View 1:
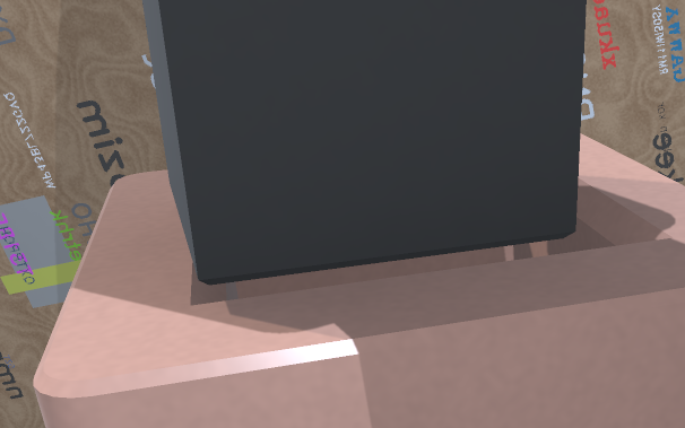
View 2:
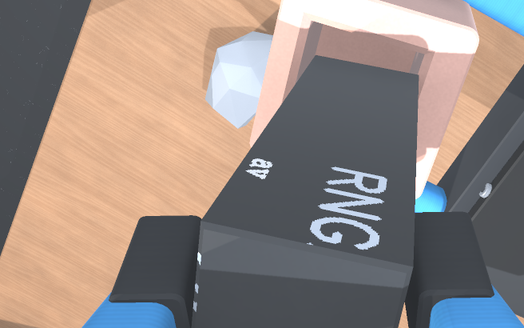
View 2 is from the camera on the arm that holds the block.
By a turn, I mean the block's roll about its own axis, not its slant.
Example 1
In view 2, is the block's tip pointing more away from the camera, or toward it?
away
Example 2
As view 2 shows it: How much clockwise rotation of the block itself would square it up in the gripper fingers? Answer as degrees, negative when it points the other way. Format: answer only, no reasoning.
-10
